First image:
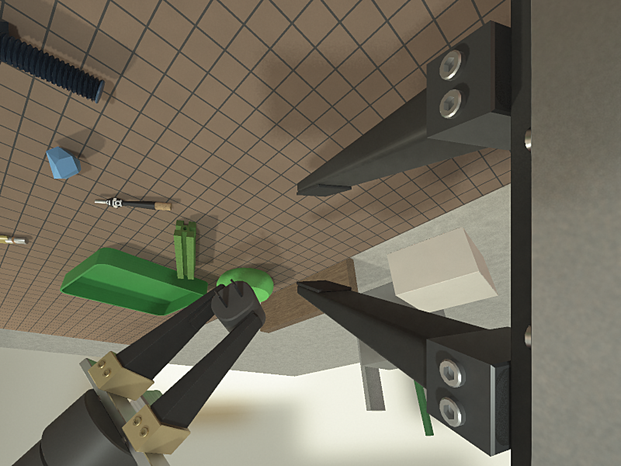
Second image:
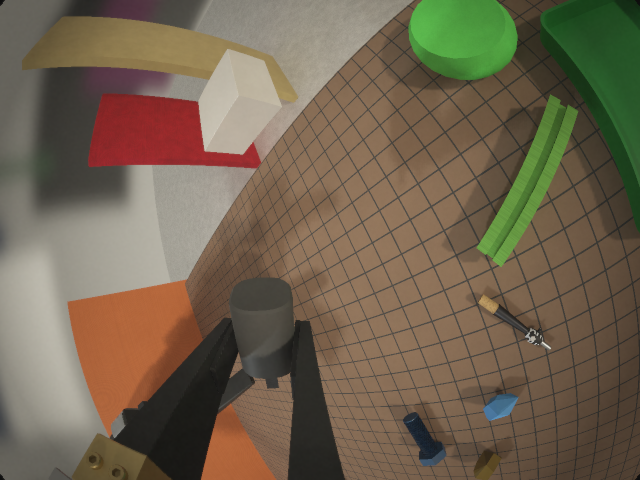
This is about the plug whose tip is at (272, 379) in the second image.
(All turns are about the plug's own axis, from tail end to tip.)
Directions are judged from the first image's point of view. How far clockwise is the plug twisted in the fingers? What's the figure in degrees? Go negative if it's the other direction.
9.5

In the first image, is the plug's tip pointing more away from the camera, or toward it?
Toward

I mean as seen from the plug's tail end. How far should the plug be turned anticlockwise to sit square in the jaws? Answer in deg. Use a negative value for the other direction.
-9.5
